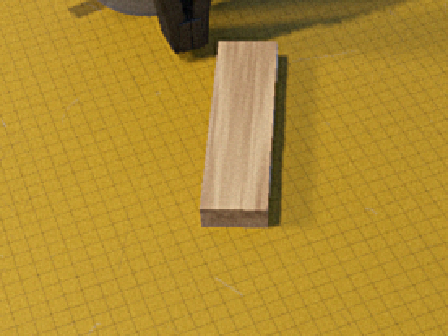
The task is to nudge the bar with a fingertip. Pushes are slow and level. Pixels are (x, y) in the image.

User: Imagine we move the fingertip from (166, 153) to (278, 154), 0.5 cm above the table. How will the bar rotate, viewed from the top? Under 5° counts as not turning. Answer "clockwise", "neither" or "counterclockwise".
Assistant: counterclockwise
